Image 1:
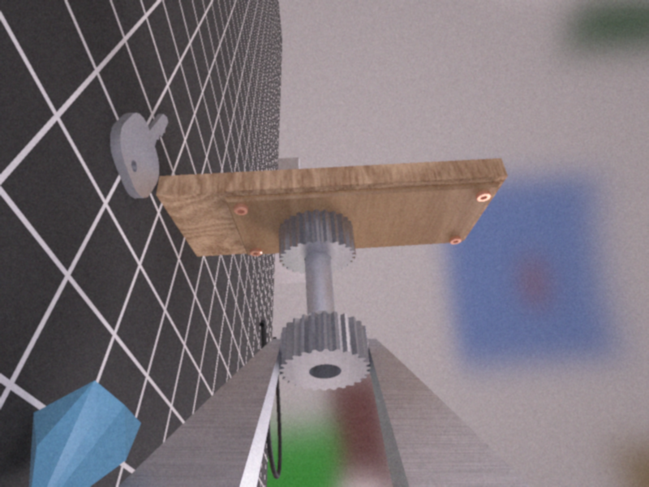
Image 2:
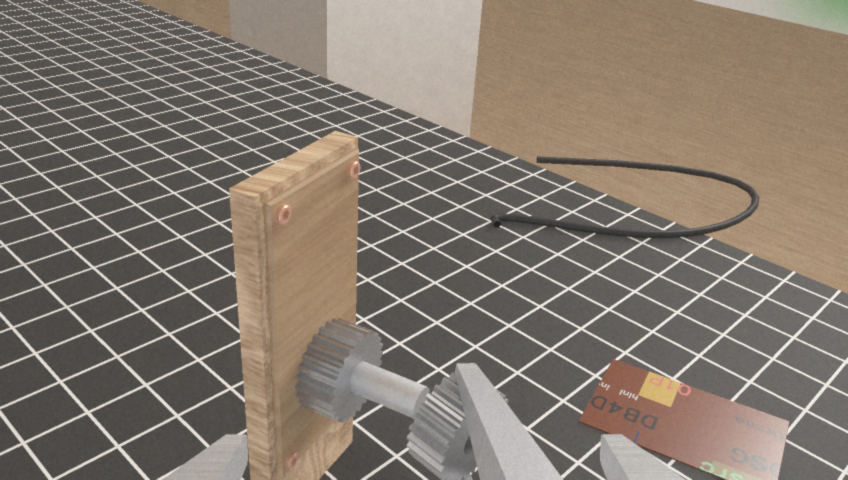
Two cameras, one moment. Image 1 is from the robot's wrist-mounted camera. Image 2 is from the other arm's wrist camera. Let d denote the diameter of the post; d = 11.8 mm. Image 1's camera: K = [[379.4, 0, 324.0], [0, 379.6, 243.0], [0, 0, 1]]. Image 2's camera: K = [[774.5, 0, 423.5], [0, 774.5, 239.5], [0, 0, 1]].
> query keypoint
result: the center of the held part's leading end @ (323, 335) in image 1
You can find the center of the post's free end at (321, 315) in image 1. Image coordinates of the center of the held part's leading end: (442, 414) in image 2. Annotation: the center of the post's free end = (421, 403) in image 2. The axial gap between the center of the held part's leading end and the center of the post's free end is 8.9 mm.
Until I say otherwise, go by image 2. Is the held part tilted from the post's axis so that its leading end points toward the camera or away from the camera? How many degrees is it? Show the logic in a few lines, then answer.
If it were straight, the held part would be seen about 73° from end-on
It's seen about 64° from end-on
Its rear end leans 73 - 64 = 9° toward the camera, so its leading end points away from the camera
Answer: away, 9°

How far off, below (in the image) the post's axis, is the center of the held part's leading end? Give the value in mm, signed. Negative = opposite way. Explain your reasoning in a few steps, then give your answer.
Leading end at (442, 414), post at (421, 403)
Gap along the axis ≈ 8.9 mm
Pushed straight on, it lands at (419, 404)
Its miss has a component of 2.3 px down in the image
Scale that way ≈ 2.93 px/mm
Offset = 2.3 / 2.93 = 0.8 mm
Answer: +0.8

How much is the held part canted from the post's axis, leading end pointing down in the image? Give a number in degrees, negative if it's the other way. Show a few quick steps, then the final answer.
Leading end at (442, 414)
10 mm back along its center line: (464, 430)
If it were straight, that would be at (468, 425)
The difference has a component of 6.3 px down in the image
At about 3.03 px/mm, that's 6.3 / 3.03 = 2.1 mm
Its rear end leans asin(2.1 / 10) = 12° that way, so its leading end points up in the image
Answer: -12

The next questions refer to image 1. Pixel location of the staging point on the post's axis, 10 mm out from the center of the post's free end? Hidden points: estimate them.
(323, 338)

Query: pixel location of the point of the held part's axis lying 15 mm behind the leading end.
(325, 370)

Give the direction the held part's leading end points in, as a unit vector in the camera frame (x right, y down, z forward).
[-0.04, -0.72, 0.69]

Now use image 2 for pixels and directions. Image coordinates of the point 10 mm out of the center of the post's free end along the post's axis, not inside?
(447, 413)

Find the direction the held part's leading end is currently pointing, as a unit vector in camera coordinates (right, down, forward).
[-0.72, -0.41, 0.56]

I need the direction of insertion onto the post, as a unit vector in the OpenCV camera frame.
[-0.88, -0.28, 0.38]

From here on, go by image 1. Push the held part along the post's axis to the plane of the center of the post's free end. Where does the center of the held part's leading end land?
(322, 313)

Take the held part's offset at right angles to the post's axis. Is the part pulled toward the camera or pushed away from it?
pulled

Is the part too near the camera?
Yes
